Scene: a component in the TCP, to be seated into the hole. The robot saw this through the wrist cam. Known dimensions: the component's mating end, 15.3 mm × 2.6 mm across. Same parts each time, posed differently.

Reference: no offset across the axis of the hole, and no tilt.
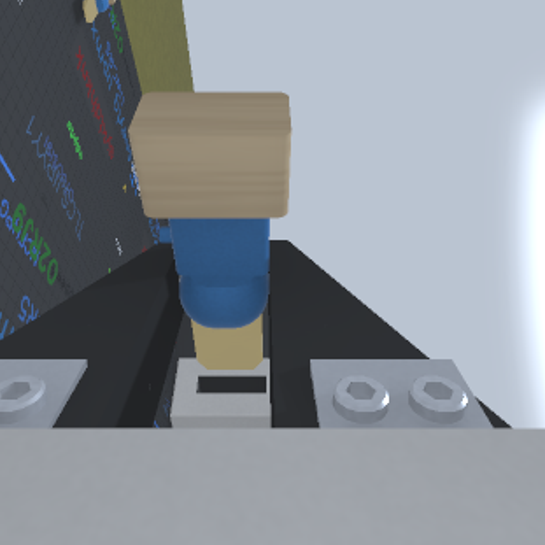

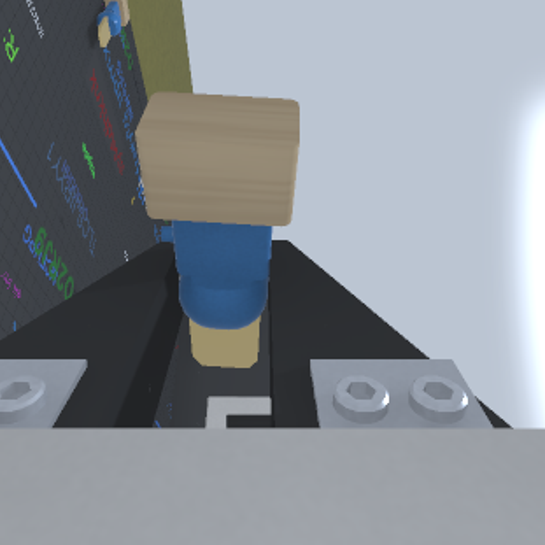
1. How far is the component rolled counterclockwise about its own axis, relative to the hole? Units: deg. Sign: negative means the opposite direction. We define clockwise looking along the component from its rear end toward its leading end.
-3

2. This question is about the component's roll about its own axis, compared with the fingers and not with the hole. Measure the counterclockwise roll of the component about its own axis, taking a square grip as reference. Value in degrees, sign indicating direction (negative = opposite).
-3

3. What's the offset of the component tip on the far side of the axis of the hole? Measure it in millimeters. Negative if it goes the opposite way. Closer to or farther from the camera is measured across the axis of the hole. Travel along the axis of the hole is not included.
-0.2

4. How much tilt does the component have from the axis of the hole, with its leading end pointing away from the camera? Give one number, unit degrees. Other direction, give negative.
1

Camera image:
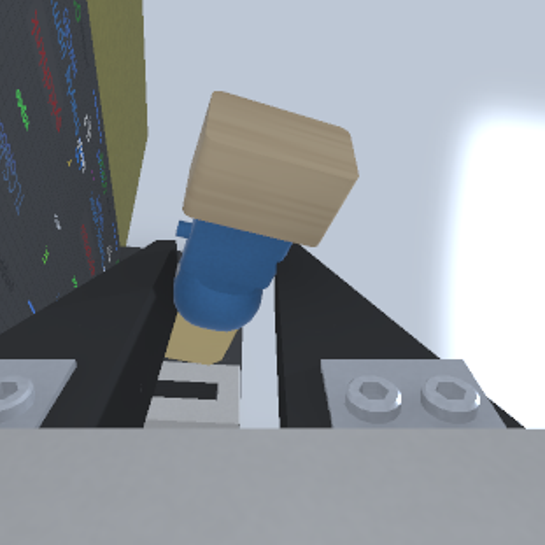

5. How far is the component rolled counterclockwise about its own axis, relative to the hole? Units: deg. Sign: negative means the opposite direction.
-2

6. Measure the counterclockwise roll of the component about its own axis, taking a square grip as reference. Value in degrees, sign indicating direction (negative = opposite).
-1

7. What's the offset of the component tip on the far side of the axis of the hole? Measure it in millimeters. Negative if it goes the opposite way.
1.8

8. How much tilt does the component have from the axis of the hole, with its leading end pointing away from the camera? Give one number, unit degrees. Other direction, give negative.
2

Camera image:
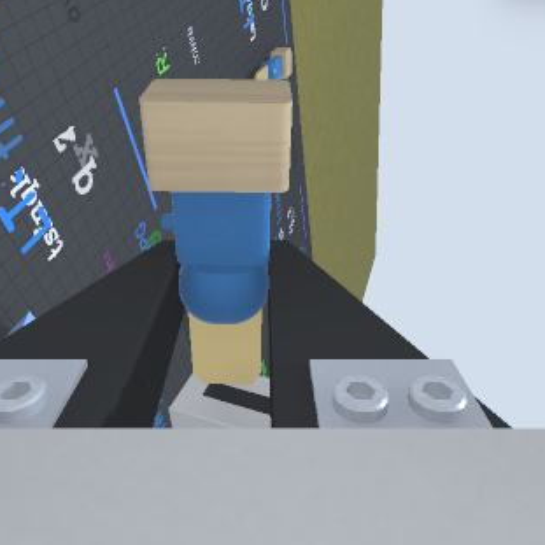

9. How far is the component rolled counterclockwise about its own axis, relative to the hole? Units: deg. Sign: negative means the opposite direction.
21

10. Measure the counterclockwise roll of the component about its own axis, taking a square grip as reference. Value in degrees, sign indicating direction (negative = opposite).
0

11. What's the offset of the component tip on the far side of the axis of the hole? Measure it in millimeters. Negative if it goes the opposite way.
1.4

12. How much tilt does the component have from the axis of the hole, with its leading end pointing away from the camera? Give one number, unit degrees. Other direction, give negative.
1

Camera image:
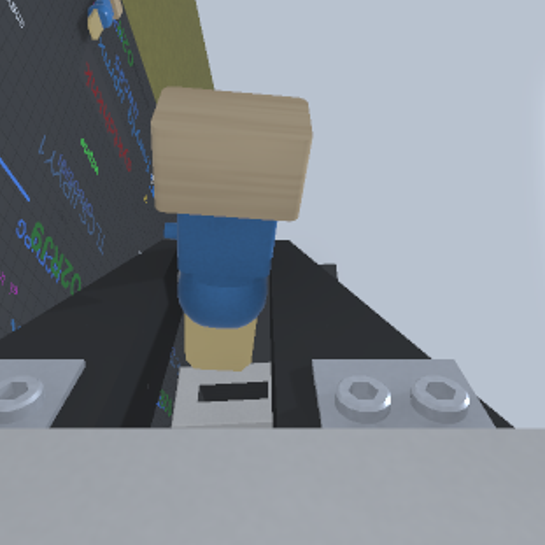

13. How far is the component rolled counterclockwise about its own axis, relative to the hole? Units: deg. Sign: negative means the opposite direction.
0

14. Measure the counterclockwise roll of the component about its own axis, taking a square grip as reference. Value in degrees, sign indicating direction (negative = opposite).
0

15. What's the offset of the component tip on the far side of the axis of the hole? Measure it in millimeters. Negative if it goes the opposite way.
2.9

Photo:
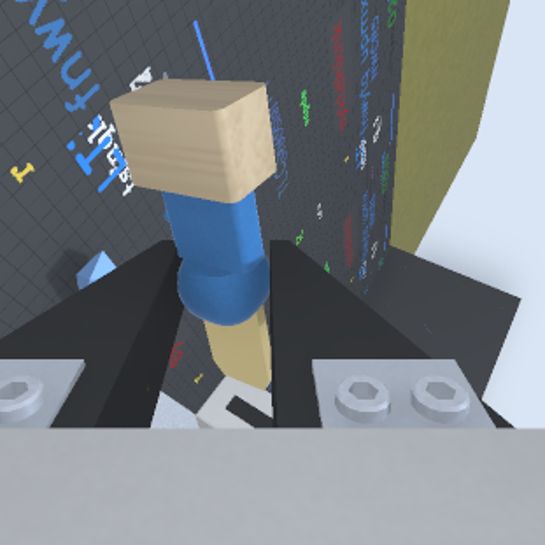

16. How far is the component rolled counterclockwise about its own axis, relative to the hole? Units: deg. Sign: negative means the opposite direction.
3

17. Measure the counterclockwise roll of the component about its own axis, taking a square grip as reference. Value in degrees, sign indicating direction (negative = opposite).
-32

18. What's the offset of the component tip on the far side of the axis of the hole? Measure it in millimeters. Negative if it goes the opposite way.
-1.3

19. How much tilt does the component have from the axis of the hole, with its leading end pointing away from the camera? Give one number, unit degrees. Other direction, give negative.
-15

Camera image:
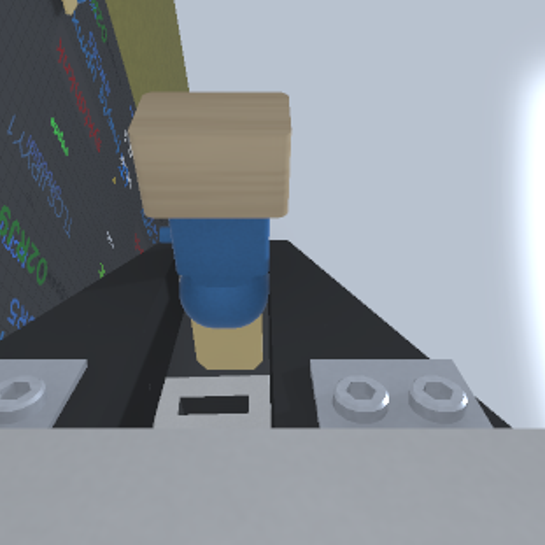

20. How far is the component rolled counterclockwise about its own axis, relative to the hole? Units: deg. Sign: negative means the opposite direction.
-1

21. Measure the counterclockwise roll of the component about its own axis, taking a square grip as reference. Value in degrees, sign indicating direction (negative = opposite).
0

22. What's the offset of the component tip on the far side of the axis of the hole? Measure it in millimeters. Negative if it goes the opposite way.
3.3

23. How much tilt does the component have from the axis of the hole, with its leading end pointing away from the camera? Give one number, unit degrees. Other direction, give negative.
-2
